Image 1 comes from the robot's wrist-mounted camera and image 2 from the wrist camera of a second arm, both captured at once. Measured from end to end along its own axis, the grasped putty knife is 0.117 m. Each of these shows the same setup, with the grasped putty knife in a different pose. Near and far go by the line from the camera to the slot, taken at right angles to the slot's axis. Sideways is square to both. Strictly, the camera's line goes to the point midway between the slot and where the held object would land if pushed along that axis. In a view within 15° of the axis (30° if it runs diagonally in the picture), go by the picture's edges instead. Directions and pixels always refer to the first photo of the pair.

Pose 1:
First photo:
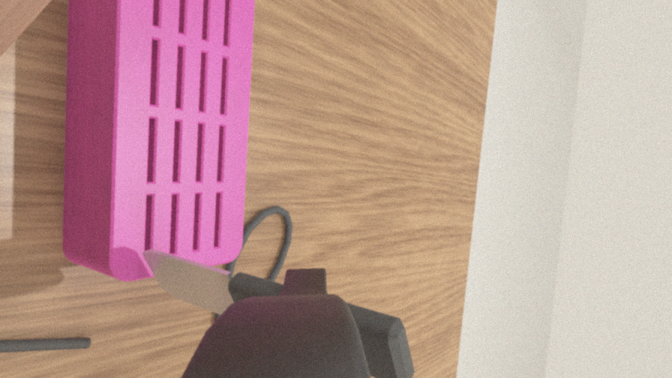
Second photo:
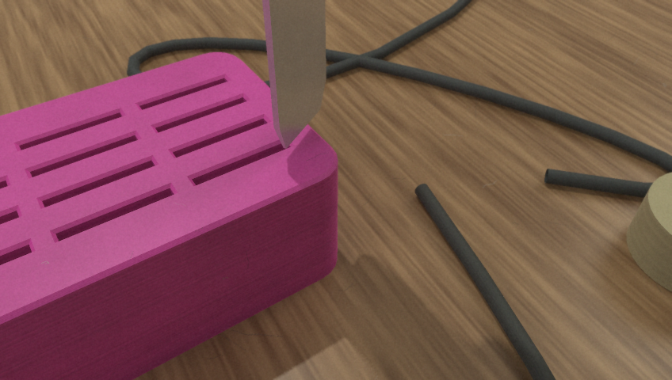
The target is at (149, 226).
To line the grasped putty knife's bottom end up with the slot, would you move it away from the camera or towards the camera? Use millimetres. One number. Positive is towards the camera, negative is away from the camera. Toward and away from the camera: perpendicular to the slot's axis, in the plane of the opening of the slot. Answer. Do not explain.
6.6
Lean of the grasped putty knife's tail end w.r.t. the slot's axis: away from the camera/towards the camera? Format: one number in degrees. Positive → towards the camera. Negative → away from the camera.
-1.8
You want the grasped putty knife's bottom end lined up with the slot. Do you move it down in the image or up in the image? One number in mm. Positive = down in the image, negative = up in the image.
-16.5
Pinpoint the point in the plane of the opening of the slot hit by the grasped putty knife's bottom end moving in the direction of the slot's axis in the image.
(148, 268)
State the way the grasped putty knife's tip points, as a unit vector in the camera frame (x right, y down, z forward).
[-0.82, -0.11, 0.56]

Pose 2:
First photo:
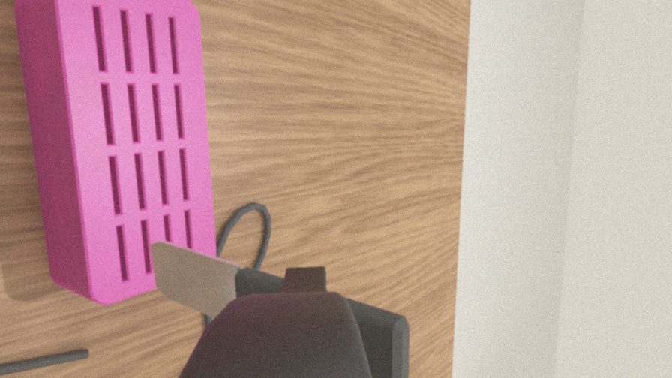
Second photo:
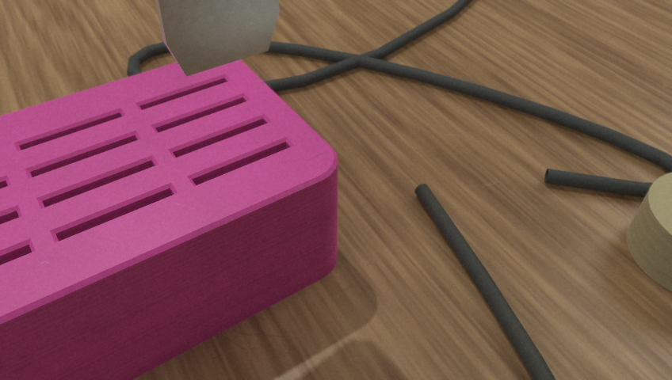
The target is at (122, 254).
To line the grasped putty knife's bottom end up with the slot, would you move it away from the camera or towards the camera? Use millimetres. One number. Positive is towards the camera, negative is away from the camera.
-3.5
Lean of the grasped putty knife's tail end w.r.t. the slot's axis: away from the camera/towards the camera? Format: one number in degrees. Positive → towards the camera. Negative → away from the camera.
-2.5
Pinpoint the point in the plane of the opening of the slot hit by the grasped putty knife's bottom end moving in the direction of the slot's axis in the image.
(115, 253)
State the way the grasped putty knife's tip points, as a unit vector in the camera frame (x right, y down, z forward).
[-0.81, -0.13, 0.57]

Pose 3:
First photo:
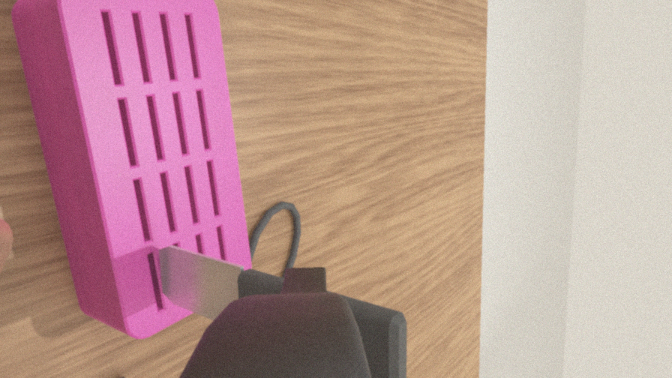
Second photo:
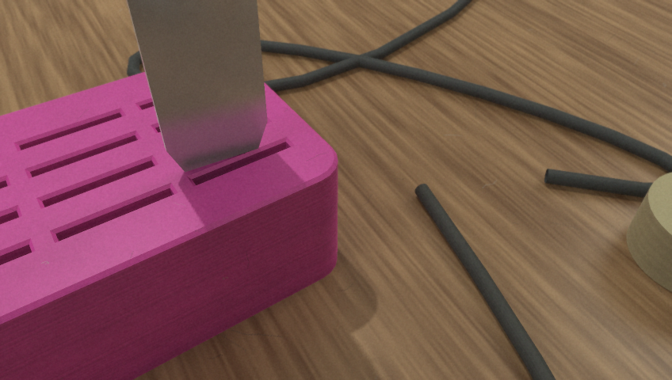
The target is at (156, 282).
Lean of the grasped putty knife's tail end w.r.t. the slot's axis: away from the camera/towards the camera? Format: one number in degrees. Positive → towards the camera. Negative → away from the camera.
0.9
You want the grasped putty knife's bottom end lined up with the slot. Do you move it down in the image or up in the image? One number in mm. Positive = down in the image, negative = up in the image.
5.1
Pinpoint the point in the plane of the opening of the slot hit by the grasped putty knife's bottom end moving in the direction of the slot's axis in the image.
(161, 271)
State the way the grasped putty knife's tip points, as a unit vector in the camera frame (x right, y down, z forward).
[-0.79, -0.10, 0.61]

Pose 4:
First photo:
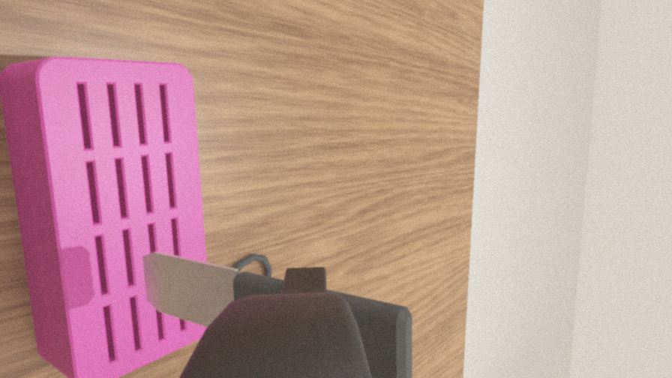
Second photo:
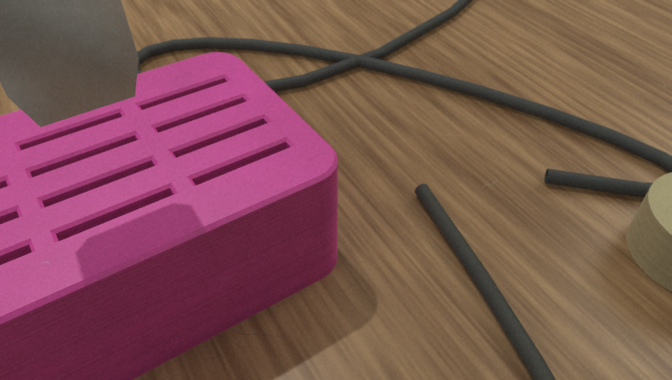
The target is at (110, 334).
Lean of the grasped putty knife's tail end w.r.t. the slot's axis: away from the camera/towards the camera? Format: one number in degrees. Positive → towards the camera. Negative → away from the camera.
-4.2
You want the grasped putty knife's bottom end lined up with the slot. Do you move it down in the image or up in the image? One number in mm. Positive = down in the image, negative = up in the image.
25.8
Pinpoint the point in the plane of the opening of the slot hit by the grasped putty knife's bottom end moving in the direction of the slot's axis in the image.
(117, 267)
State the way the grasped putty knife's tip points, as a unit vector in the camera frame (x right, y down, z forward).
[-0.84, -0.07, 0.53]

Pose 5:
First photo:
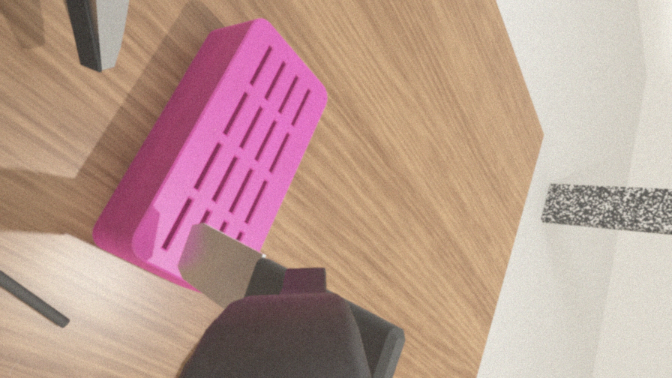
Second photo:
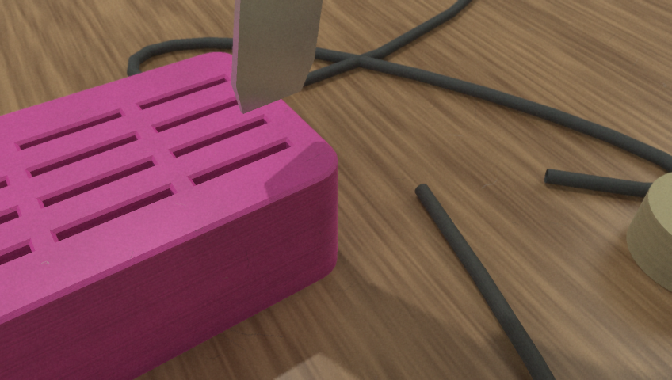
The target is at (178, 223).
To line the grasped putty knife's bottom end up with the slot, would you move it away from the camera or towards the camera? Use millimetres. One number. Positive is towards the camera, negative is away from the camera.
-2.8
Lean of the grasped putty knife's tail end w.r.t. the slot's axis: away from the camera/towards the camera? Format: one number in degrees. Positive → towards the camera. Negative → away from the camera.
2.9
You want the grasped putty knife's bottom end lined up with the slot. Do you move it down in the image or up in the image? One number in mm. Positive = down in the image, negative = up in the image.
-9.0
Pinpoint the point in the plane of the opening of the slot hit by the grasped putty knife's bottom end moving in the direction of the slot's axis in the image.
(167, 241)
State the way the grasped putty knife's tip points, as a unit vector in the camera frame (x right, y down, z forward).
[-0.69, -0.21, 0.69]

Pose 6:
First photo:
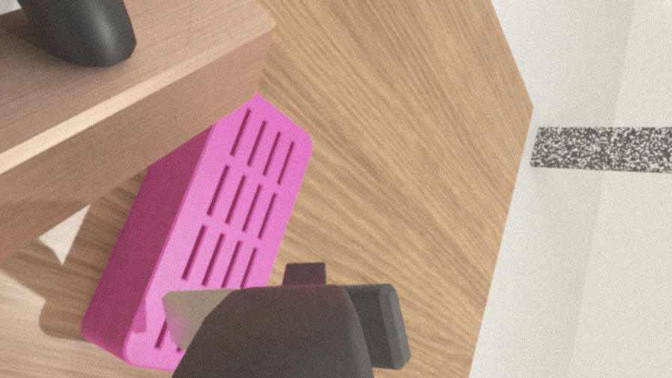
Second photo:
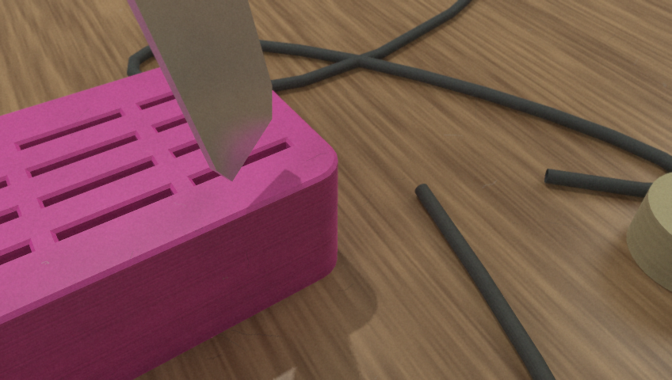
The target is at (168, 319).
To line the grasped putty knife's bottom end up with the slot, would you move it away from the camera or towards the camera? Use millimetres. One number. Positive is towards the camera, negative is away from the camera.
-8.0
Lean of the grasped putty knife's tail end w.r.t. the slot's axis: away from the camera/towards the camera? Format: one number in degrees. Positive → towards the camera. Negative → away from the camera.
7.6
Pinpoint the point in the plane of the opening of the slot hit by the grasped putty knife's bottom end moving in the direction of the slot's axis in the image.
(154, 314)
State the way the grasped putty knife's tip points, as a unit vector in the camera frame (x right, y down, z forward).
[-0.77, 0.15, 0.62]
